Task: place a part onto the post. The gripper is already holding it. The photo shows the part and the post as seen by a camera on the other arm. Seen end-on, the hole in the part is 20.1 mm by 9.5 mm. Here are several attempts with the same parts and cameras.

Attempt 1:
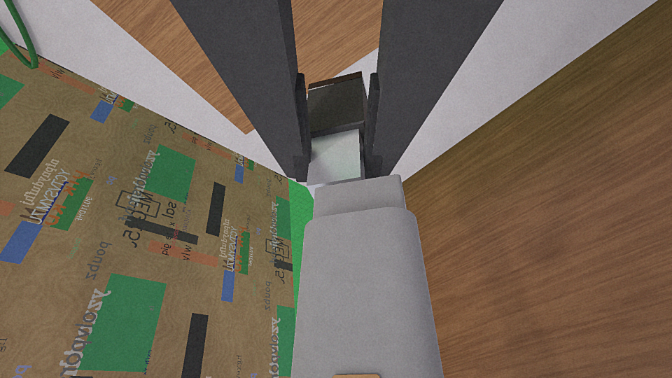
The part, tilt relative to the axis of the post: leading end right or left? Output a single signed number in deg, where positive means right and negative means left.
0

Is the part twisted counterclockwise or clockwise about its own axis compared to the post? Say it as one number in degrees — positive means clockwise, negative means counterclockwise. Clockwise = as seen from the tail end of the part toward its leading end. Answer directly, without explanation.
0

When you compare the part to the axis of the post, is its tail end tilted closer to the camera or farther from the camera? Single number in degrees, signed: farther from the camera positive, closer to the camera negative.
+1

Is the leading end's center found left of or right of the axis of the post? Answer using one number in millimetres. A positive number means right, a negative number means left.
+8.4

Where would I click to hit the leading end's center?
(361, 196)

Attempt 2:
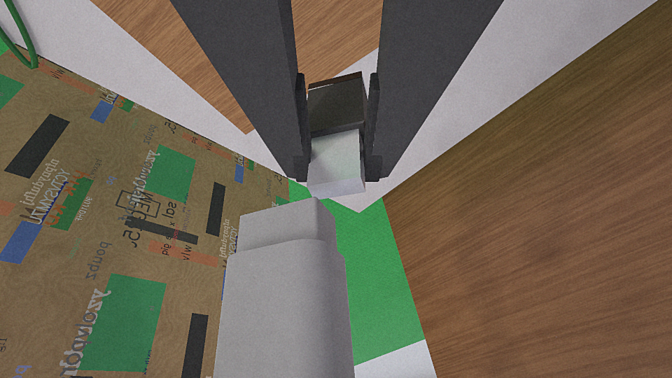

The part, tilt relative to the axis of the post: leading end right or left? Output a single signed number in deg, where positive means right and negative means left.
-6

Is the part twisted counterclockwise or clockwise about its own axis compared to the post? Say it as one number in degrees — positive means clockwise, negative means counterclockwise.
-5

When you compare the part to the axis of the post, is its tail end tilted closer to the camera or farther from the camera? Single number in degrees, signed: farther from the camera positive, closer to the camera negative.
+7

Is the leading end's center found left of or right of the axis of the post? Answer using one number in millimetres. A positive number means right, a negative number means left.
-15.3

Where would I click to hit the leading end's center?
(288, 216)

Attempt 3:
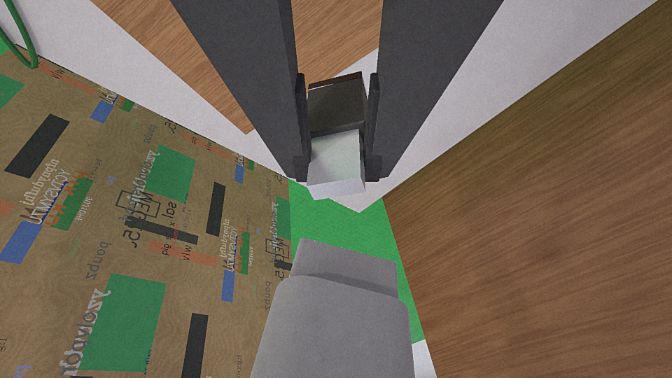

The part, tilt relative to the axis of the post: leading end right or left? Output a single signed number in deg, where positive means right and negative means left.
+4

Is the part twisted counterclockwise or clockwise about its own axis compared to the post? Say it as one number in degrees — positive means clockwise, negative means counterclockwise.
+30

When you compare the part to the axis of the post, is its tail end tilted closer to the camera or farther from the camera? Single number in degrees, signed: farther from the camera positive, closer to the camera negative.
-13

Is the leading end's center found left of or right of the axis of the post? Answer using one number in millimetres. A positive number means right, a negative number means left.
+2.0

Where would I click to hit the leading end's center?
(341, 267)

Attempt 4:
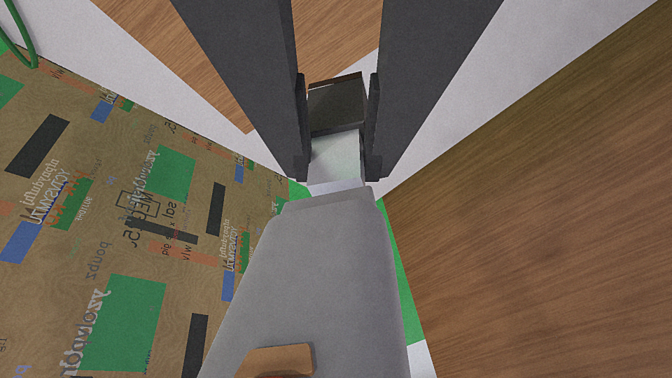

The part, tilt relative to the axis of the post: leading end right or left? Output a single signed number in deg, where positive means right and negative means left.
+3

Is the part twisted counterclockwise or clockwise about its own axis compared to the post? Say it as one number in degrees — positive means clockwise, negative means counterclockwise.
0

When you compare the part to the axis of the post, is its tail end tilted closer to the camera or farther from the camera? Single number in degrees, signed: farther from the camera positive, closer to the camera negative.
-21

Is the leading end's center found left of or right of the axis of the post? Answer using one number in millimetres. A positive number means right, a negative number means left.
-0.6

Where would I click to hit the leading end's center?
(333, 216)

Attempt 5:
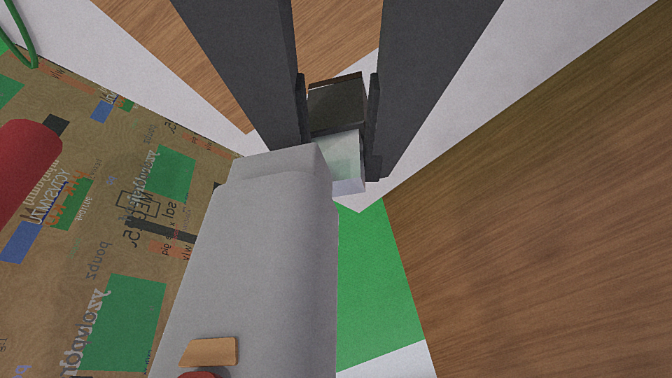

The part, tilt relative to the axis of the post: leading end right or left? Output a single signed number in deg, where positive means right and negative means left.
0

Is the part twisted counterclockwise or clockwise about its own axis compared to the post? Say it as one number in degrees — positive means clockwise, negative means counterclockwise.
-1

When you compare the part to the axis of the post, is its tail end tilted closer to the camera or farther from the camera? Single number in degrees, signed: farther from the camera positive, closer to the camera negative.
0

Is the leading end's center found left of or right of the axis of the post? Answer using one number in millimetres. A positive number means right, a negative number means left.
-17.6

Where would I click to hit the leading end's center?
(284, 169)
